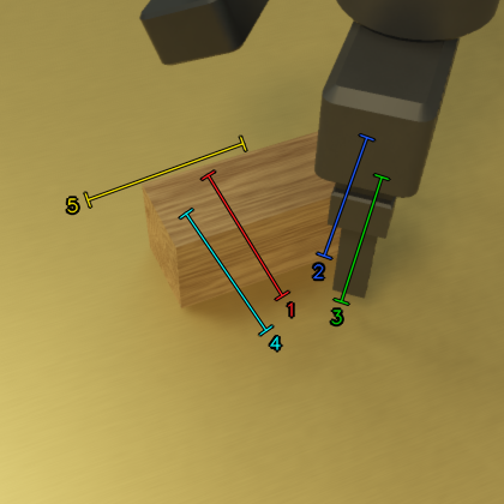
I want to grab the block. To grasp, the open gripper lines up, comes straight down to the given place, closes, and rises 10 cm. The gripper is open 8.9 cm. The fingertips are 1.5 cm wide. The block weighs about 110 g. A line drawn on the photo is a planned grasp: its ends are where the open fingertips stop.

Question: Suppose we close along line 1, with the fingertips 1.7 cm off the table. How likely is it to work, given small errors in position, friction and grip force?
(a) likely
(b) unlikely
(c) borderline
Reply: a
